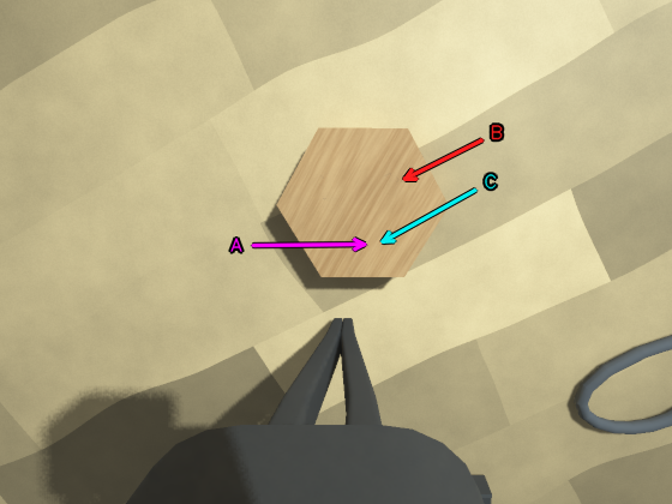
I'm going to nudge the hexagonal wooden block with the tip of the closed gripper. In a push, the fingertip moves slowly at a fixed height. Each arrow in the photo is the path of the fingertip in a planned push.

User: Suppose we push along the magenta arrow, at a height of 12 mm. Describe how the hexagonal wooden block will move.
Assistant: It slides, and turns counterclockwise by about 25° (seen from above).
